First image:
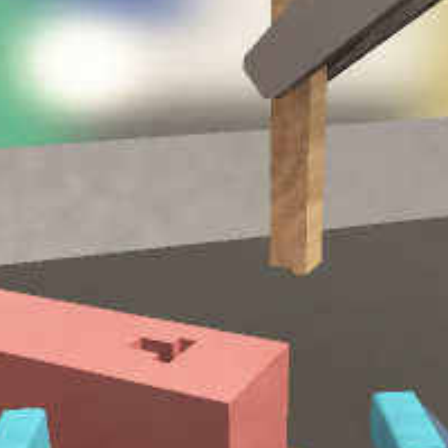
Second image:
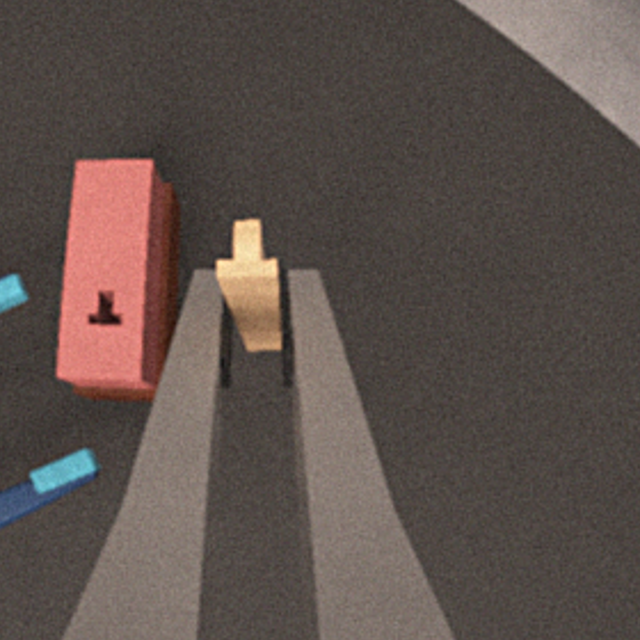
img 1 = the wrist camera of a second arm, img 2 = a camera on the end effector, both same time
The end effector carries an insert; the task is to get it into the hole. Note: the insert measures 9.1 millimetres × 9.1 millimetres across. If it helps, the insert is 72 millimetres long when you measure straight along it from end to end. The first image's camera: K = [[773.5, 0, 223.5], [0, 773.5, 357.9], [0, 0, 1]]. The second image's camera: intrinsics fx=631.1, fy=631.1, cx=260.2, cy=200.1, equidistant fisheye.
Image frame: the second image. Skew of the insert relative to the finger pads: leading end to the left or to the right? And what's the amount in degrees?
right, 3 degrees
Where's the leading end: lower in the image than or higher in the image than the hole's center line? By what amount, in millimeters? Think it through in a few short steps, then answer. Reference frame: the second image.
Leading end at [265, 333], hole at [105, 307]
Gap along the axis ≈ 2.2 mm
Pushed straight in, it lands at [265, 334]
Its miss has a component of 25.4 px toward the bottom of the picture
Scale that way ≈ 3.6 px/mm
Offset = 25.4 / 3.6 = 7.1 mm
Answer: lower, 7.1 mm
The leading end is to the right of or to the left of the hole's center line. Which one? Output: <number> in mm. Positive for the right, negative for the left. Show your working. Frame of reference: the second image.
Leading end at [265, 333], hole at [105, 307]
Gap along the axis ≈ 2.2 mm
Pushed straight in, it lands at [265, 334]
Its miss has a component of 161.3 px to the right
Scale that way ≈ 3.65 px/mm
Offset = 161.3 / 3.65 = 44.2 mm
Answer: 44.2
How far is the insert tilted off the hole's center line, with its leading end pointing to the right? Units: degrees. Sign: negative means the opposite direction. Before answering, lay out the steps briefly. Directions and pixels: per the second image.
Leading end at [265, 333]
50 mm back along its center line: [254, 284]
If it were straight, that would be at [260, 284]
The difference has a component of 6.1 px to the left
At about 5.32 px/mm, that's 6.1 / 5.32 = 1.1 mm
Its back end leans asin(1.1 / 50) = 1° that way, so its leading end points to the right
Answer: 1
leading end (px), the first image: [293, 265]
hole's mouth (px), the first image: [158, 346]
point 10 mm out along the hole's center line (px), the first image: [155, 292]
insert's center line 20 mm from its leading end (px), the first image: [294, 171]
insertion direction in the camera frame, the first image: [0.01, 0.90, 0.43]
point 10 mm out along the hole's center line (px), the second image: [95, 299]
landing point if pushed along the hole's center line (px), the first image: [293, 274]
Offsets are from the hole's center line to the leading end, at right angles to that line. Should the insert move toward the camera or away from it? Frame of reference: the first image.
toward
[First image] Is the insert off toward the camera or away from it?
away
